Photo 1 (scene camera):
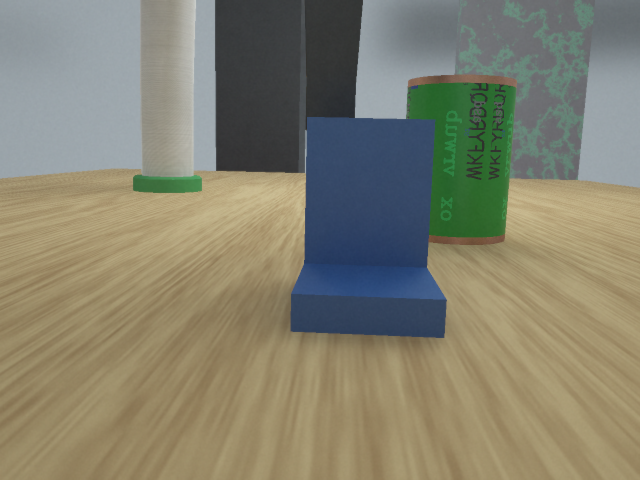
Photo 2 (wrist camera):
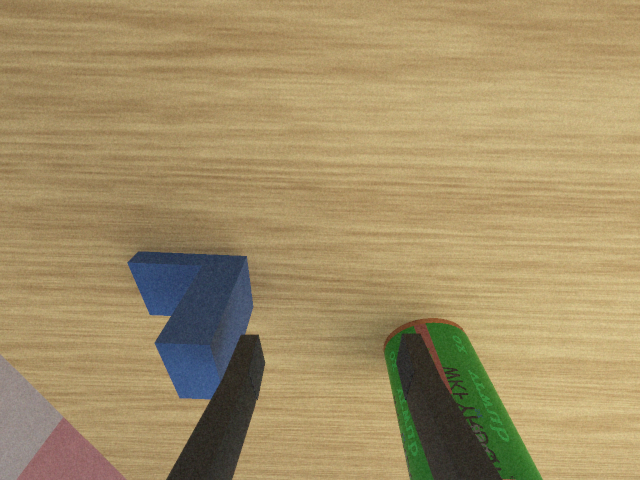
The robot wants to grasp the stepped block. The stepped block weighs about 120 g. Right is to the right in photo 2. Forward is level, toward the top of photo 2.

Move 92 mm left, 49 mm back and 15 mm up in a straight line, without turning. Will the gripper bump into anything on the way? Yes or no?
Yes
